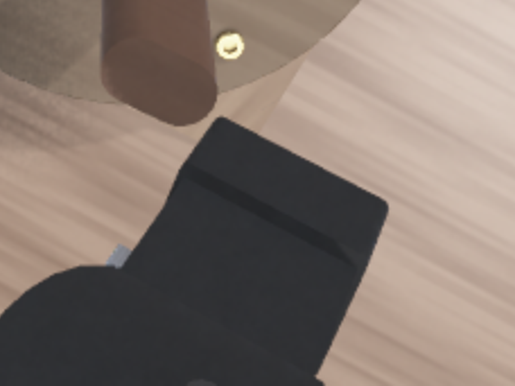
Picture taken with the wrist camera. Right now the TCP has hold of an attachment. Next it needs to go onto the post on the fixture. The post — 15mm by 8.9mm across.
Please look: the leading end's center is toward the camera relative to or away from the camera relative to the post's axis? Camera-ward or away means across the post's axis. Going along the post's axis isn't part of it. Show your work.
Leading end at (278, 213), post at (158, 82)
Gap along the axis ≈ 16.2 mm
Pushed straight on, it lands at (265, 138)
Its miss has a component of 66.9 px away from the camera
Scale that way ≈ 7.4 px/mm
Offset = 66.9 / 7.4 = 9.0 mm
Answer: Away
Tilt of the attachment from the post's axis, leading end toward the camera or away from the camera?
Away
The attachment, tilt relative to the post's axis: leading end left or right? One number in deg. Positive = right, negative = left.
+18
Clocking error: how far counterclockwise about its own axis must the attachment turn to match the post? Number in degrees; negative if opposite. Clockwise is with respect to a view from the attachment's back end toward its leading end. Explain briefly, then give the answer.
Across its leading end, its midline runs from (193, 168) to (366, 260)
Matched to the post, that would run from (199, 158) to (359, 271)
So it's rolled about 8° counterclockwise
Answer: -8
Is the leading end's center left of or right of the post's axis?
Right
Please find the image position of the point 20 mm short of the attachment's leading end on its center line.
(232, 299)
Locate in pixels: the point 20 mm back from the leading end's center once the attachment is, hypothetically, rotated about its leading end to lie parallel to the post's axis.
(297, 327)
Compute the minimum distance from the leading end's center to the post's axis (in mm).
15.1
